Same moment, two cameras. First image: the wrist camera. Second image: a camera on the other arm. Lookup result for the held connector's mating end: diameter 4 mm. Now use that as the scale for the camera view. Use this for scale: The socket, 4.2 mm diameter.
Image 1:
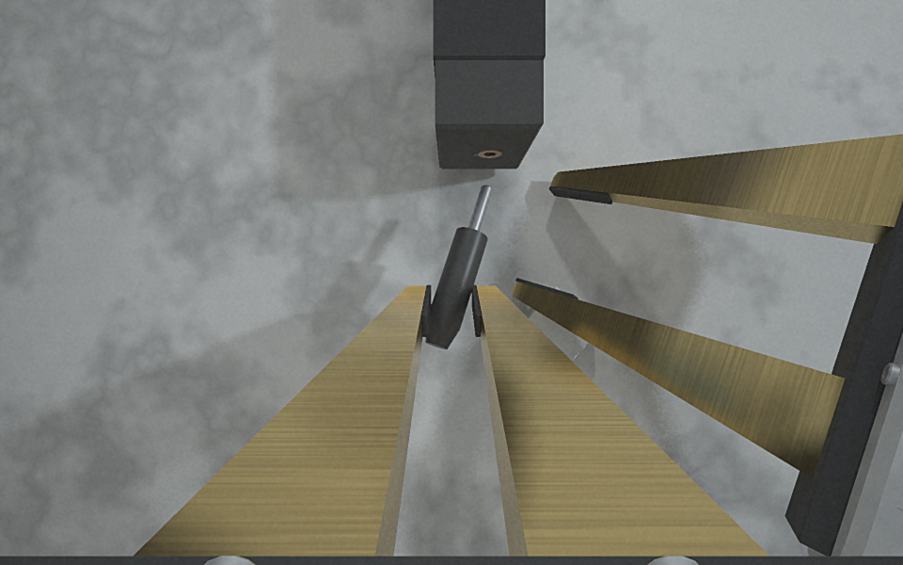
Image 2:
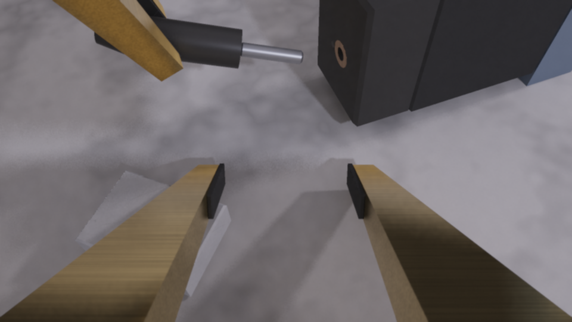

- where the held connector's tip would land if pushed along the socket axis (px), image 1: (487, 152)
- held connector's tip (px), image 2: (302, 57)
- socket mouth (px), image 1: (489, 154)
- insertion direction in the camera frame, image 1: [0.00, -1.00, 0.00]
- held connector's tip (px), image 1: (487, 187)
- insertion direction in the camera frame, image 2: [0.94, -0.30, 0.17]
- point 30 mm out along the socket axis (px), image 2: (243, 81)
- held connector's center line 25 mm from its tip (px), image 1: (465, 254)
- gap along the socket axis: 11.7 mm

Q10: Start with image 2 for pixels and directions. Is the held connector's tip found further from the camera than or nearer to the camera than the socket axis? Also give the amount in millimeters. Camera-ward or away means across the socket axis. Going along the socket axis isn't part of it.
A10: 0.5 mm nearer
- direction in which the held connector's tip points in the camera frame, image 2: [0.98, 0.09, 0.19]

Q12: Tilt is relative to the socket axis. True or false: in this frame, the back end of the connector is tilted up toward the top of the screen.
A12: True

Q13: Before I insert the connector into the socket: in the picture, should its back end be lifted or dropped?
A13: Dropped
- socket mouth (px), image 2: (340, 54)
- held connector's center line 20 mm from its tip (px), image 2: (232, 48)
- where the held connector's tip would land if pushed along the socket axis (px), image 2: (339, 47)

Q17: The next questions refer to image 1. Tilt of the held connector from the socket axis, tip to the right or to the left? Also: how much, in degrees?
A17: 16 degrees right

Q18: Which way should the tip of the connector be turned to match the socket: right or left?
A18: Left
